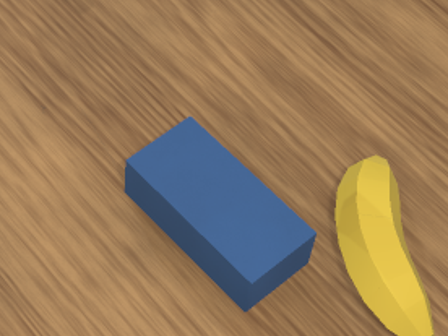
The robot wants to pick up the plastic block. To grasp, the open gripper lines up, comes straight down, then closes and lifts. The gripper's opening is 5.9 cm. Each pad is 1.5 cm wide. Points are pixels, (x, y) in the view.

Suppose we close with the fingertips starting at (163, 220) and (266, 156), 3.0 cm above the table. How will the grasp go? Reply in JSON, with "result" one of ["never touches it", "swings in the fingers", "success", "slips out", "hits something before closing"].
{"result": "never touches it"}
